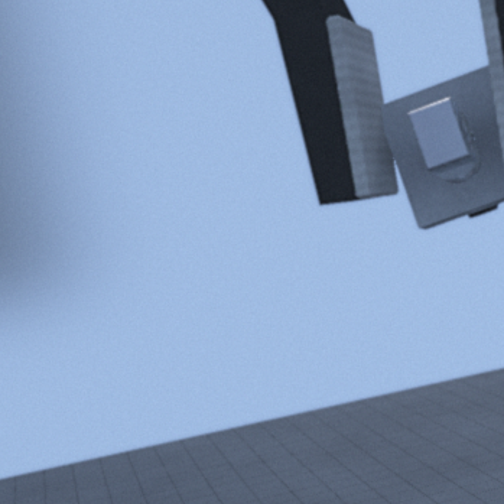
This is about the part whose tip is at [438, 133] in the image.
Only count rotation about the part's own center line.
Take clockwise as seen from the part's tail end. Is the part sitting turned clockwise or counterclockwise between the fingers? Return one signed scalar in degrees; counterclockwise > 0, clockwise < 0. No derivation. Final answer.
-10.5
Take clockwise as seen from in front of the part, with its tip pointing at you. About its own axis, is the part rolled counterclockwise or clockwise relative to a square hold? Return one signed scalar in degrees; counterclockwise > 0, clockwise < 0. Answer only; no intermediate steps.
+10.5
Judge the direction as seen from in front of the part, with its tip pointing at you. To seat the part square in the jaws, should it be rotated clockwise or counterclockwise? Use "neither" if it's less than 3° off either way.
clockwise
